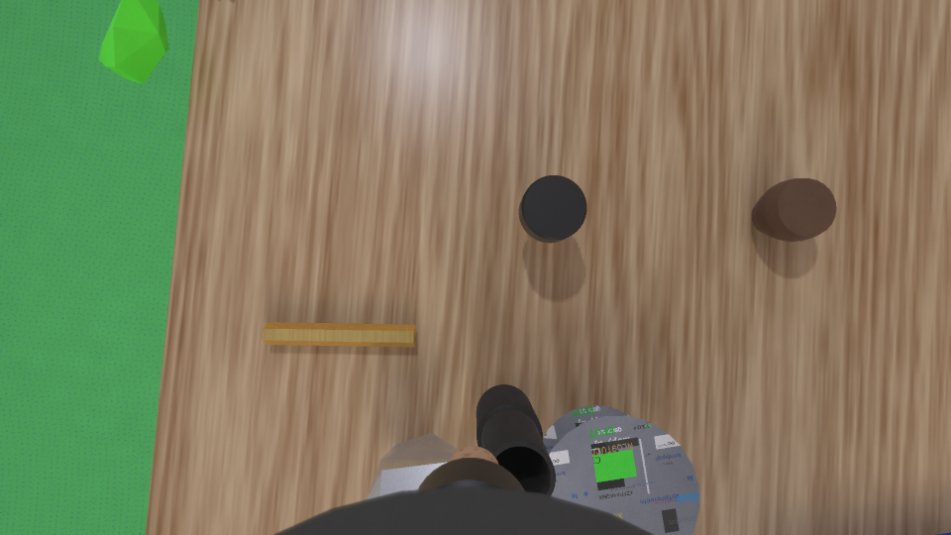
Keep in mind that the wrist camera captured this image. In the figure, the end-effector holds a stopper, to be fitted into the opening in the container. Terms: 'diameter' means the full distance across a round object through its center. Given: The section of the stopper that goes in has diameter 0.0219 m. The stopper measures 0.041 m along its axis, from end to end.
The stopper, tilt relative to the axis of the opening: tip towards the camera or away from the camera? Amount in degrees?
0 deg
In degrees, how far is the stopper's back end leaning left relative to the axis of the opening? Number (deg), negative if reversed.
1
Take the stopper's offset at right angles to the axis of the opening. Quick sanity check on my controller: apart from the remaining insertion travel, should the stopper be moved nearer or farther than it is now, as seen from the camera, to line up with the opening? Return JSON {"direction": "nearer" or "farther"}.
{"direction": "farther"}
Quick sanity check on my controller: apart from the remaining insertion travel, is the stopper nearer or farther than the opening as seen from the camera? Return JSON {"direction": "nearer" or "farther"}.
{"direction": "nearer"}
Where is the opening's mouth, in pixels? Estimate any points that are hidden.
[519, 478]
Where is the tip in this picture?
[473, 474]
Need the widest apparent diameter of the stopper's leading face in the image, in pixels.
56 px
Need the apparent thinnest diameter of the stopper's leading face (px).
55 px
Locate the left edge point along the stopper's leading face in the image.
[445, 477]
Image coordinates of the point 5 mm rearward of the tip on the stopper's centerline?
[472, 481]
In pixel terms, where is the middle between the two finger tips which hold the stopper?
[470, 514]
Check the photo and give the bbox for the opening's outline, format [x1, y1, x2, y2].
[488, 446, 550, 510]
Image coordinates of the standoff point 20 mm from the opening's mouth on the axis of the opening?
[526, 506]
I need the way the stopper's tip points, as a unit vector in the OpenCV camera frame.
[0.02, 0.05, 1.00]
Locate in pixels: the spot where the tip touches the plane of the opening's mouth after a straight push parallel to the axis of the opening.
[473, 448]
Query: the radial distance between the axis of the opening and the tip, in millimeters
19.6 mm
